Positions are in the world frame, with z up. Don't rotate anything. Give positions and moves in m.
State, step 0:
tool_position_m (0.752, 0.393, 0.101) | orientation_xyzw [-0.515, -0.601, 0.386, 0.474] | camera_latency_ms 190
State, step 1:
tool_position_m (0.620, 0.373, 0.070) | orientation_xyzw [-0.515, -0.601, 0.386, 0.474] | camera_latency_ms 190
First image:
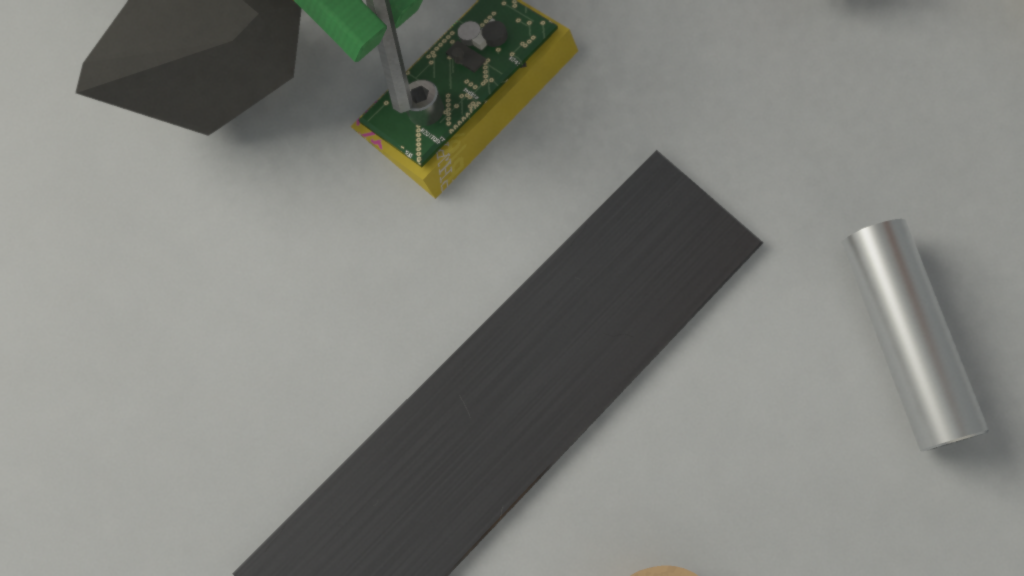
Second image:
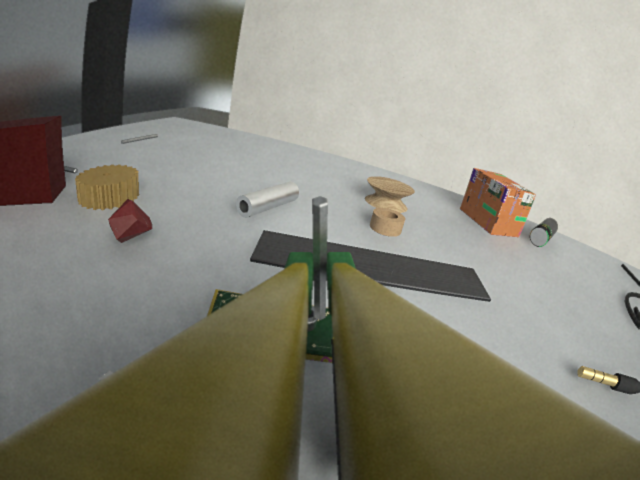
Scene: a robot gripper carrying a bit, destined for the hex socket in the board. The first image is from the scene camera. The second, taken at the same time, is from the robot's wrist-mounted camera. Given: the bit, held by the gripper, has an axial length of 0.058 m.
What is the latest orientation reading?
[-0.515, -0.601, 0.386, 0.474]
